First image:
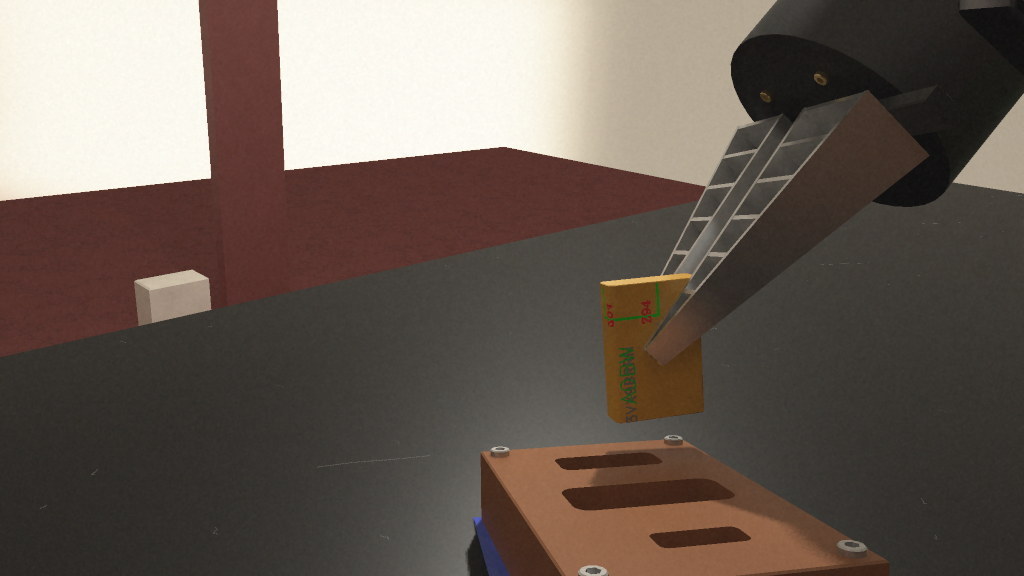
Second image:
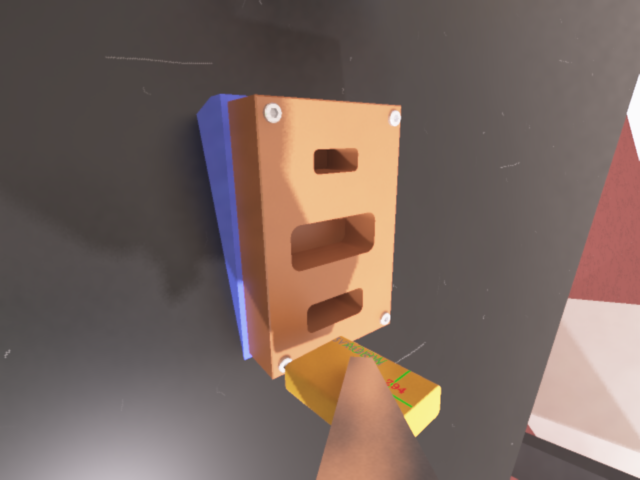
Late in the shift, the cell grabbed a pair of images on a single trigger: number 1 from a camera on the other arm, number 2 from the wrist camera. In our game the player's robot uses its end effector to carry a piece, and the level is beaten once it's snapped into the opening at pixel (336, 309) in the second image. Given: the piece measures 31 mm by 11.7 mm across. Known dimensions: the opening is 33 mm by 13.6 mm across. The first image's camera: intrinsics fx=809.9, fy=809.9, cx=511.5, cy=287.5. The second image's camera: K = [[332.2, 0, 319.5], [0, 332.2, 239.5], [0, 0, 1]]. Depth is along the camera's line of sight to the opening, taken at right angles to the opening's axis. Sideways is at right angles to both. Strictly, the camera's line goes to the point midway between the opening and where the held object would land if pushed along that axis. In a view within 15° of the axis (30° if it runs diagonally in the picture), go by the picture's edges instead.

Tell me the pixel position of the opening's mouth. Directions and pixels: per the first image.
(608, 461)
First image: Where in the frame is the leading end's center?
(655, 413)
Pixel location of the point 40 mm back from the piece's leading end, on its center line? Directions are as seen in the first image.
(649, 295)
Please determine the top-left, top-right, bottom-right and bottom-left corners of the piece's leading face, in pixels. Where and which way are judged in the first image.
(605, 414), (691, 402), (706, 411), (617, 424)
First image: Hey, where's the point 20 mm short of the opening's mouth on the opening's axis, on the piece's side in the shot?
(608, 398)
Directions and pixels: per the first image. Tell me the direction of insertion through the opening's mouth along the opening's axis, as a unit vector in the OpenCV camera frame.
[0.01, 1.00, 0.07]
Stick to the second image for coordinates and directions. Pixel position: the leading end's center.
(316, 361)
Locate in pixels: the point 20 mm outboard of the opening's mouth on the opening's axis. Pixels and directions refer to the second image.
(368, 328)
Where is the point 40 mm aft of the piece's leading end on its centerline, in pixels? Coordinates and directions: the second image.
(399, 414)
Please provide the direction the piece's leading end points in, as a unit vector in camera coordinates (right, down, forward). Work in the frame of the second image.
[-0.66, -0.15, 0.73]
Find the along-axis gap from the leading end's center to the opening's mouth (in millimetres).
11.7 mm
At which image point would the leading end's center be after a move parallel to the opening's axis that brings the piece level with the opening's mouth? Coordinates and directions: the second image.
(300, 347)
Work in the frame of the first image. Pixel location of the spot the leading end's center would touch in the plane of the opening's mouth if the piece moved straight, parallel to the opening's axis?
(655, 447)
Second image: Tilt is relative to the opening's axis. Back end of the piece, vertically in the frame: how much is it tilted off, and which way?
5°, up
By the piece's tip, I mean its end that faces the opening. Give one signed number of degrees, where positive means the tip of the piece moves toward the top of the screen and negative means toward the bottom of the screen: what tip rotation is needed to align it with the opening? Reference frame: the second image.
5
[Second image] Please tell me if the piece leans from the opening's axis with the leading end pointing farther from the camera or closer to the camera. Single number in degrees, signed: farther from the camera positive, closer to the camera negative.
-1
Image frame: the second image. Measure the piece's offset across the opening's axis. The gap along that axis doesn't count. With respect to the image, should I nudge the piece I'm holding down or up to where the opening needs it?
up
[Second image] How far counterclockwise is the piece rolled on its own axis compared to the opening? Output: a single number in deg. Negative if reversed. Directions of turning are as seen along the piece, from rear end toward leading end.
-1
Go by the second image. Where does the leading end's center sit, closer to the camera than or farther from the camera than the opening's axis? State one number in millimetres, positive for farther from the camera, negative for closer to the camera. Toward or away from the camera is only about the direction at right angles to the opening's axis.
-6.2
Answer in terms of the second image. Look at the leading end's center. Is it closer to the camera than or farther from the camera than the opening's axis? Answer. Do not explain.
closer
